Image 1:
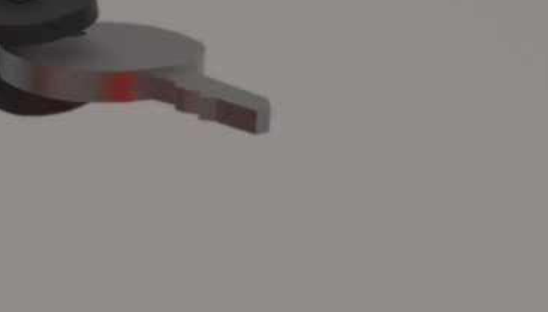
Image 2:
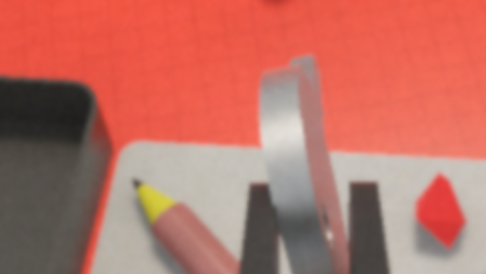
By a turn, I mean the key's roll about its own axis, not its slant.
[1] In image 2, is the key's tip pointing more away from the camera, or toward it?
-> Away

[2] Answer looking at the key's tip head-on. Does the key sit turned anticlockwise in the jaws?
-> No

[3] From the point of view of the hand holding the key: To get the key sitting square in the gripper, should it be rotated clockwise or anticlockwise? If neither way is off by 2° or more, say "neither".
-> Clockwise

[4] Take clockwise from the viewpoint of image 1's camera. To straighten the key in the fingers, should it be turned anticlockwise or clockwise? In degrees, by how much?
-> Anticlockwise, 13°
